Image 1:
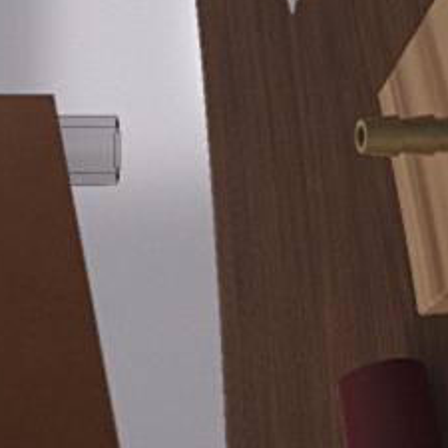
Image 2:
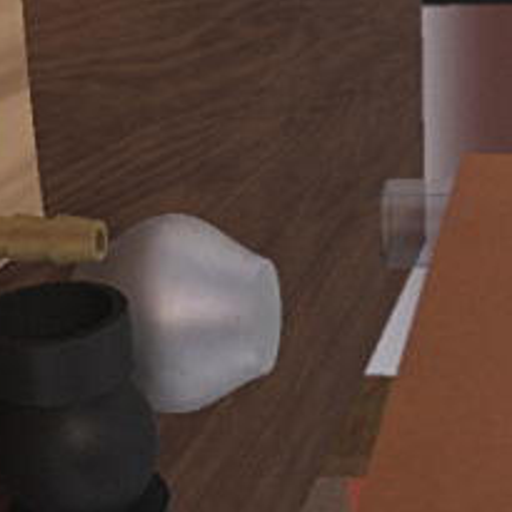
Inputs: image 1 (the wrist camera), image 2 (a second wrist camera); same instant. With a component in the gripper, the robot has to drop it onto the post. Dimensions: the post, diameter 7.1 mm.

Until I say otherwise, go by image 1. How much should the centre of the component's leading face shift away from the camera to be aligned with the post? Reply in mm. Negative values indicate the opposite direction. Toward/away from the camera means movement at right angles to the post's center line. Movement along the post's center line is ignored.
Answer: -2.7

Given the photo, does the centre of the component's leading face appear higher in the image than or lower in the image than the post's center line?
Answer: Lower

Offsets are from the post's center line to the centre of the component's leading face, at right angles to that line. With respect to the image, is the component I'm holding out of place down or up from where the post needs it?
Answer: down

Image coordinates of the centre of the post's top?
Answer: (360, 136)

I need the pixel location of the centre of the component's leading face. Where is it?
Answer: (117, 150)

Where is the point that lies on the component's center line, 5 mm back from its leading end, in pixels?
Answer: (86, 150)

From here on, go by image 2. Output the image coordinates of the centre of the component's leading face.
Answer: (385, 223)

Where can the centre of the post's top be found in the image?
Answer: (100, 240)

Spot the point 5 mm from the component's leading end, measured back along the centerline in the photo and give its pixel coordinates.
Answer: (424, 223)

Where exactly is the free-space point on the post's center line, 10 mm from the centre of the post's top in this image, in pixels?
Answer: (167, 242)

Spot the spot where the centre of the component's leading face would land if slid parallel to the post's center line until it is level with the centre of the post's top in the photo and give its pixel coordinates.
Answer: (96, 219)

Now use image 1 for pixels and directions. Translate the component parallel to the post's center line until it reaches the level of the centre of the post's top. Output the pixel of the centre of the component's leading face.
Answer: (355, 147)

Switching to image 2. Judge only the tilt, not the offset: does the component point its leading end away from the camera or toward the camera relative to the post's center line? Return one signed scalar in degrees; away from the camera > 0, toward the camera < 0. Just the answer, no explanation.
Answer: 0

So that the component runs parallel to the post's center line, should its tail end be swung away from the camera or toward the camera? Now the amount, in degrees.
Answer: 0°

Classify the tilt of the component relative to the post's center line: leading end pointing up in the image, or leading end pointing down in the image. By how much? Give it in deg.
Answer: 0°
